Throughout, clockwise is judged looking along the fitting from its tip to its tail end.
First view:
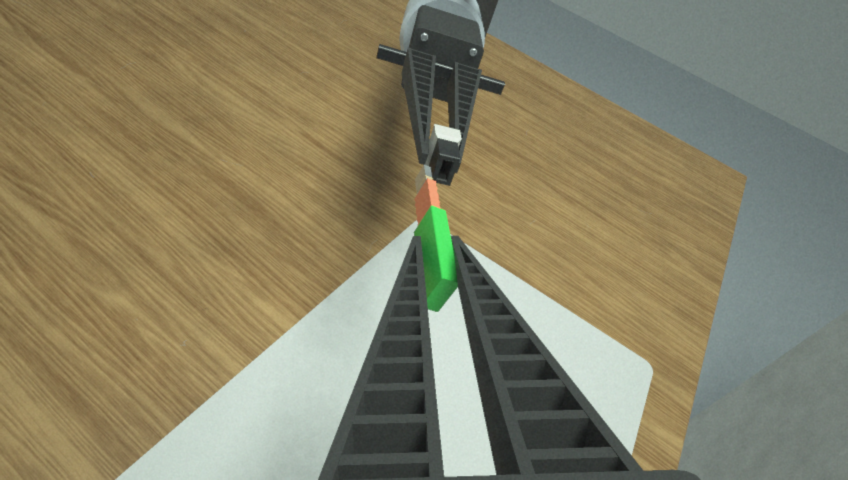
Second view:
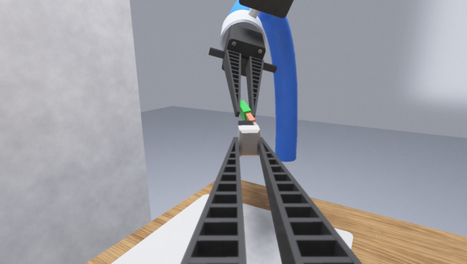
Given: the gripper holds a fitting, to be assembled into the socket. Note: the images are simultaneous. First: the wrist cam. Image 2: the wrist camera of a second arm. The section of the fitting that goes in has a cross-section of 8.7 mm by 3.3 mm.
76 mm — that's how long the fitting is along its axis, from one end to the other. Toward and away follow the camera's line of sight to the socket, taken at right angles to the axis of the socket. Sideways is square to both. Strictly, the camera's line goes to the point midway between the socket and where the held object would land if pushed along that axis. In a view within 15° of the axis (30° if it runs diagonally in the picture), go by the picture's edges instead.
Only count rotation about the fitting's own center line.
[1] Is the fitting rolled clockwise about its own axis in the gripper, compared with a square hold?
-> no
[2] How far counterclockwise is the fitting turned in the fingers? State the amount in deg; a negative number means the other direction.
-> +27.3
